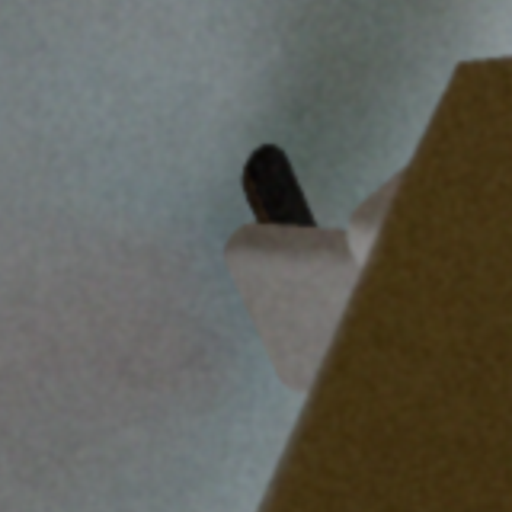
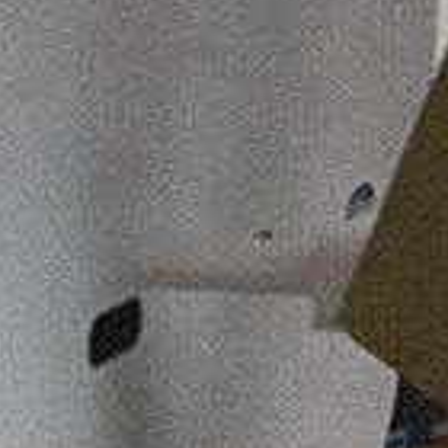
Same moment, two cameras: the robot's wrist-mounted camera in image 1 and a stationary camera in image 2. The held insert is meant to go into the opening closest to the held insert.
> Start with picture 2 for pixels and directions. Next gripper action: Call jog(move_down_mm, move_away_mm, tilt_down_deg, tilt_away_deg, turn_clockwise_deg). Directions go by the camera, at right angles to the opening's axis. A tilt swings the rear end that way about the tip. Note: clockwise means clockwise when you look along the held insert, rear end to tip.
jog(5.4, 1.8, 4, -2, -1)
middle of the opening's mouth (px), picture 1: [291, 233]
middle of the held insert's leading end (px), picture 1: [269, 307]
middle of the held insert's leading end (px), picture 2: [155, 260]
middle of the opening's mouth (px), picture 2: [115, 332]
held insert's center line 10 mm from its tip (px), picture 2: [292, 267]
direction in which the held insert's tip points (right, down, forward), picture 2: [-0.93, 0.00, 0.37]
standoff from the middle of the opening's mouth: 2.9 mm
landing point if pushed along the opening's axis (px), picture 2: [116, 255]
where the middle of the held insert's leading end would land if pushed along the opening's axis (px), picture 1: [232, 304]
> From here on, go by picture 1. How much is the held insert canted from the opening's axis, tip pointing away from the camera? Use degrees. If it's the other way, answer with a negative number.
4
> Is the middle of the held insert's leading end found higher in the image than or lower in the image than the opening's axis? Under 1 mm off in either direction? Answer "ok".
lower
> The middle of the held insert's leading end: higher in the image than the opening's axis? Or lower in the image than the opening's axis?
lower
